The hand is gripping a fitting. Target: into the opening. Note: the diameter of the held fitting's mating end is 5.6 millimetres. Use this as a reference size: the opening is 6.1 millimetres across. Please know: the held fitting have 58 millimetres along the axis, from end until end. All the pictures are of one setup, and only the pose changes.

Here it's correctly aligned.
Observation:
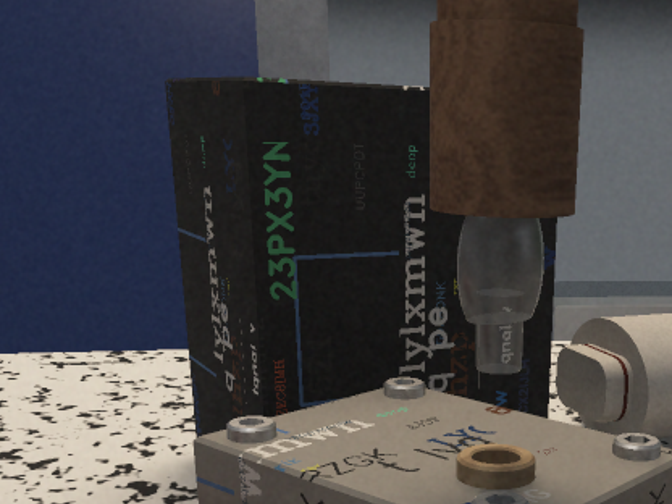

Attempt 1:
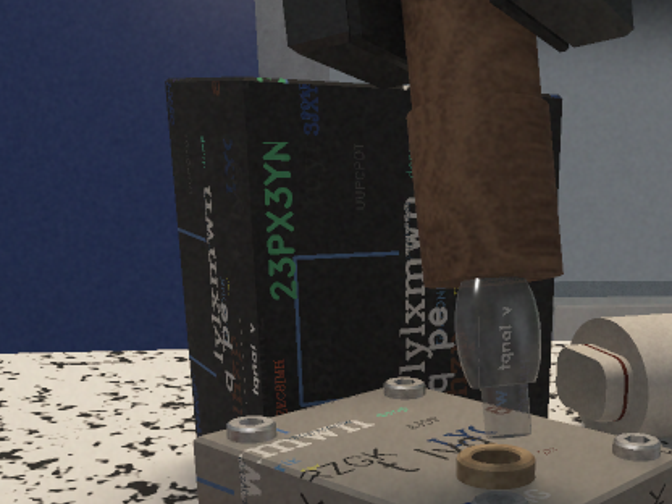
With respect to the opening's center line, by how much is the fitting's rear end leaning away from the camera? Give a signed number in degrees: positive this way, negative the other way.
+13.4
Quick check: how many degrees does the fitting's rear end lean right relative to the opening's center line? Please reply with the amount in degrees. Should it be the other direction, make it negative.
-7.1

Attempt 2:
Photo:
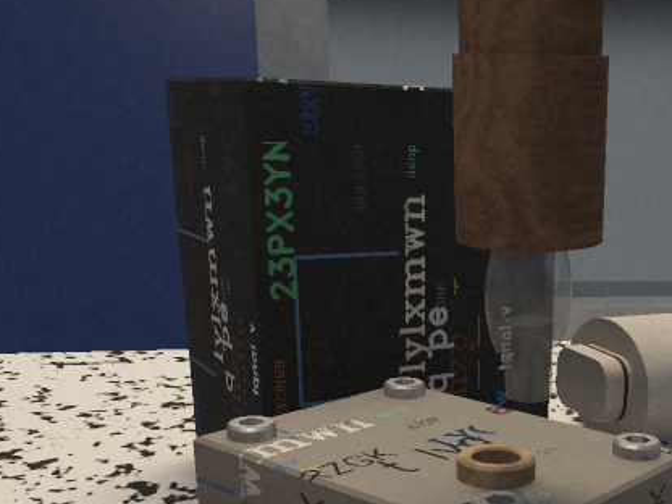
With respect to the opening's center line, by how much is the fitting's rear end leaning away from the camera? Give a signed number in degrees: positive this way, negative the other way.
-2.5
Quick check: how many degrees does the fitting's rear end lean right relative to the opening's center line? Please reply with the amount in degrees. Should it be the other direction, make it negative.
-1.8

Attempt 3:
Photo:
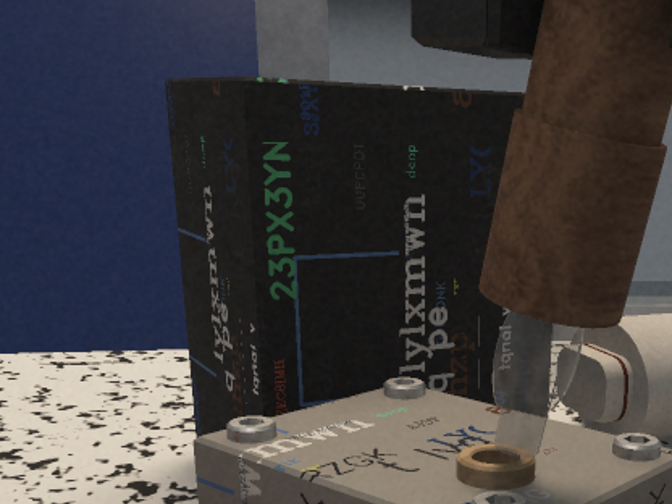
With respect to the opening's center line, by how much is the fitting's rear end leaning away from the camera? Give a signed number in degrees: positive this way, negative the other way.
-5.3
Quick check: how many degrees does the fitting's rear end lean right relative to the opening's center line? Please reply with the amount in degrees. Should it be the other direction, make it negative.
+10.3

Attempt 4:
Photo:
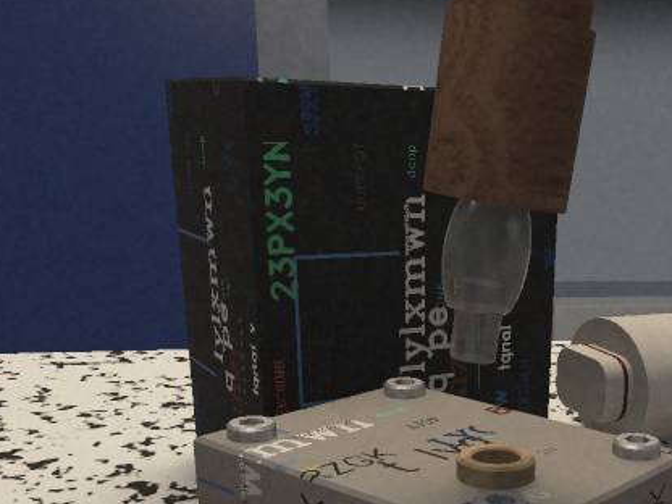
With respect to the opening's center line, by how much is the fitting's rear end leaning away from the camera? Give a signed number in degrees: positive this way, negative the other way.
+1.6
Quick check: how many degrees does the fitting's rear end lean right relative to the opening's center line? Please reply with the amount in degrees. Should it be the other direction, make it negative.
+7.2

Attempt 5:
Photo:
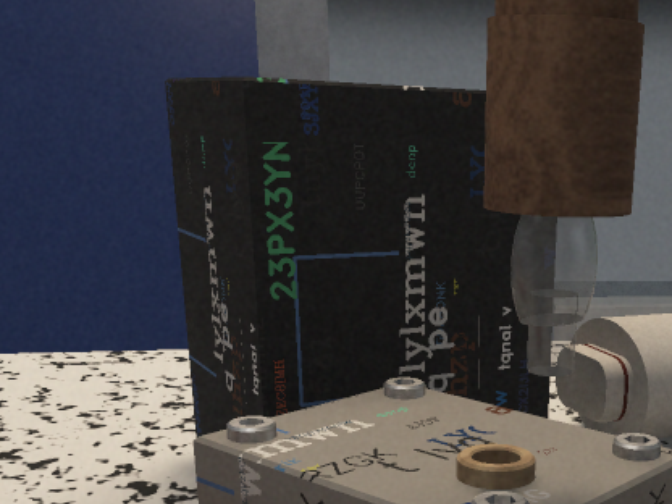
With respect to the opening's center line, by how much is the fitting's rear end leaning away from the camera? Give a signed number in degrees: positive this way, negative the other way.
0.0
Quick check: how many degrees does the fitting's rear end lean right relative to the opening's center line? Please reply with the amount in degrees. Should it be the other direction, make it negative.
0.0
